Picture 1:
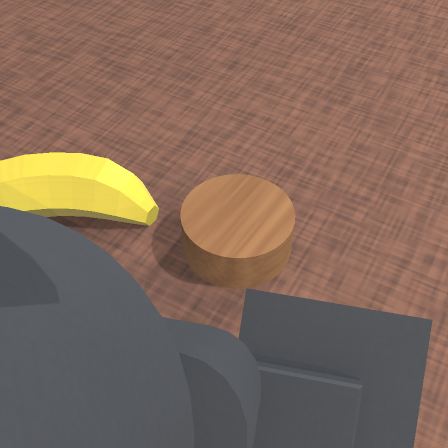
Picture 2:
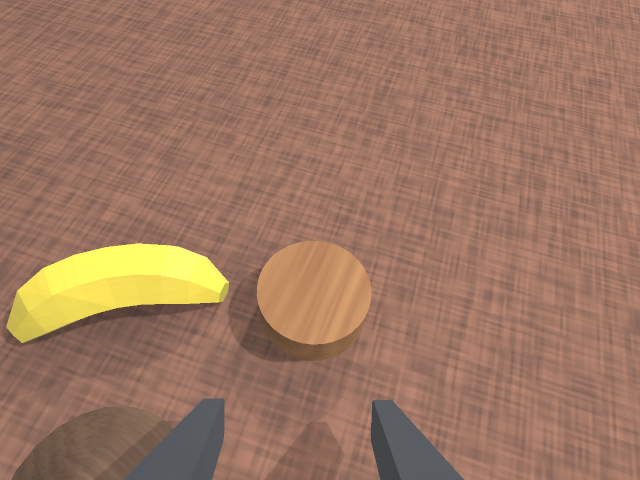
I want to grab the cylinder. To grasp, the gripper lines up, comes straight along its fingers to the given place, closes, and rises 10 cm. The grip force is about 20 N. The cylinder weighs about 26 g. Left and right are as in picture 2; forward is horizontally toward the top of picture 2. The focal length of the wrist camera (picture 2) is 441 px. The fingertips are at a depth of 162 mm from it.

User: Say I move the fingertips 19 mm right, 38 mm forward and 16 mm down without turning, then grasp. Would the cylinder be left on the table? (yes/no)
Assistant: yes
